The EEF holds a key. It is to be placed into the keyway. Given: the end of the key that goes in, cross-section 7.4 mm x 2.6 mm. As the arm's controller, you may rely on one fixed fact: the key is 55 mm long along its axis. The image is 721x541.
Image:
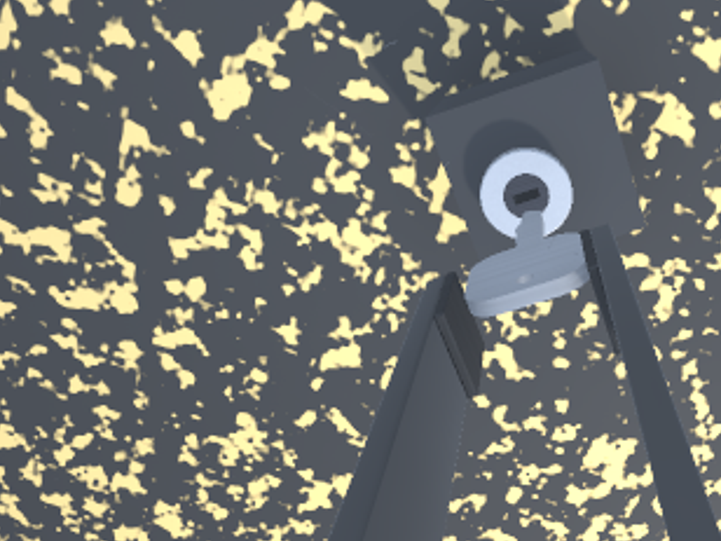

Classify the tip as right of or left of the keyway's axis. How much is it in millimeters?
Right, 0.9 mm
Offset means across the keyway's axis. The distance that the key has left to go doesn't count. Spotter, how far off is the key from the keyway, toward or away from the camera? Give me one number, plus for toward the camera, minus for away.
-2.3 mm
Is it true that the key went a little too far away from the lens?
Yes
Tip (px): (528, 216)
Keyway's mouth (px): (526, 196)
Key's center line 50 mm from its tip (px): (527, 287)
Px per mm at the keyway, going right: 3.5
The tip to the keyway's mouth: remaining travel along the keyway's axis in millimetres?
Hard to tell from this far: probably 7 to 28 mm. A closer look would settle it.
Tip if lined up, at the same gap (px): (525, 207)
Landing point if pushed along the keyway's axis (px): (529, 204)
